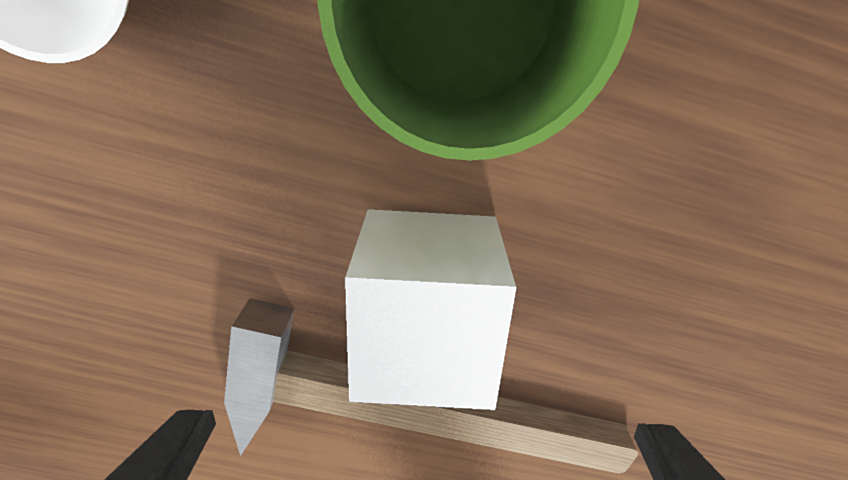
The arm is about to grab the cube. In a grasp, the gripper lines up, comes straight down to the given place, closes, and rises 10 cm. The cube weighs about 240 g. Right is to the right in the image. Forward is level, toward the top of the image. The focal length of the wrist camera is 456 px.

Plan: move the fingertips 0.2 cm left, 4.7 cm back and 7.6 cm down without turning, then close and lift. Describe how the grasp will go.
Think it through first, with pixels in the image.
Open fingertips: [316, 347] and [531, 353]
Their height above the table: 6.7 cm
Way in: clear.
Between the pads: nothing. They close 0.3 cm short of it.
Answer: The fingers miss it, and close on air.
